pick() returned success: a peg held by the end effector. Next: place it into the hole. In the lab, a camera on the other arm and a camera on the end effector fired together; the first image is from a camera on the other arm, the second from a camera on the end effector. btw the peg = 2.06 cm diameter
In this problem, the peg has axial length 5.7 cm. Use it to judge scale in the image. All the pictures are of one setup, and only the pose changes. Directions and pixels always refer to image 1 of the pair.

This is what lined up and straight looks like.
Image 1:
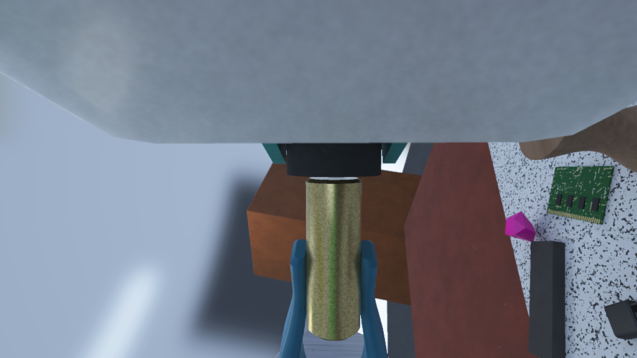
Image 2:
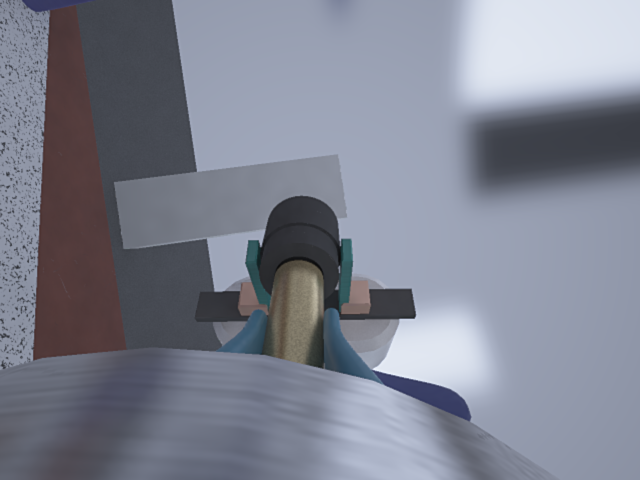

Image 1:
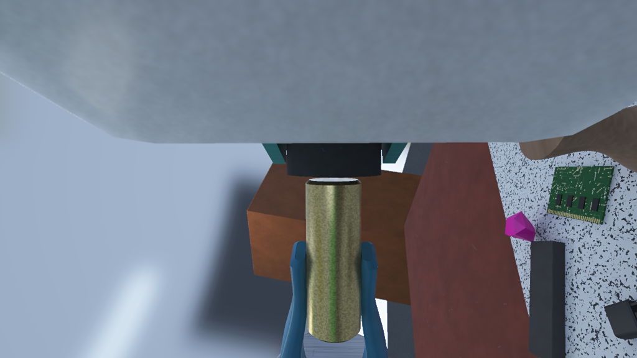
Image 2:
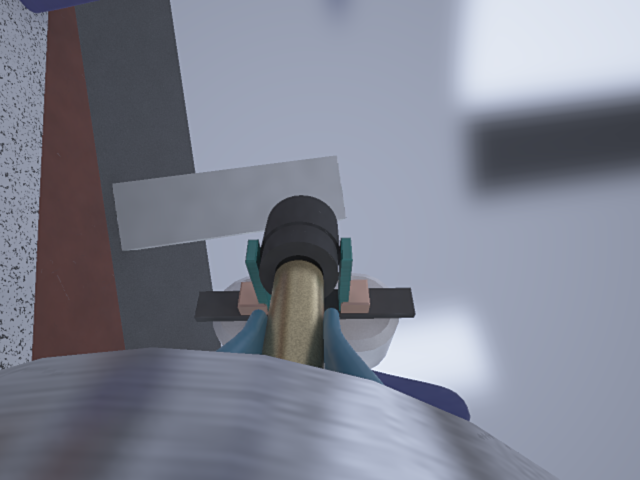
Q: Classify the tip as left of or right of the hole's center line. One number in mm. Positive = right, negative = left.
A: -0.1
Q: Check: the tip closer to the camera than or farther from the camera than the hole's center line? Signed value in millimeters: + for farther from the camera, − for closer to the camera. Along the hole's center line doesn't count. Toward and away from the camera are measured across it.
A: -0.2
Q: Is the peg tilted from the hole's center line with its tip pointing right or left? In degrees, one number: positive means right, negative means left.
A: 0
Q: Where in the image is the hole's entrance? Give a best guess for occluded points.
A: [333, 174]
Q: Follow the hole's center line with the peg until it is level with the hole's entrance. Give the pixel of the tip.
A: [333, 174]
